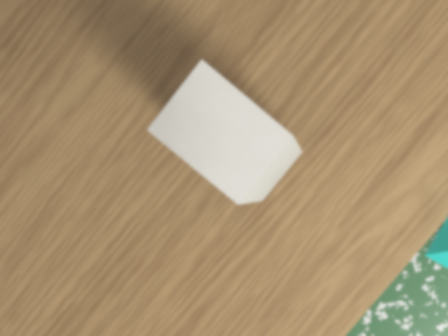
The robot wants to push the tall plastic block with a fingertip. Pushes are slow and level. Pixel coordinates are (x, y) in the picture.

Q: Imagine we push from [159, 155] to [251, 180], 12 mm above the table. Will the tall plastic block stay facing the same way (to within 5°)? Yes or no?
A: No
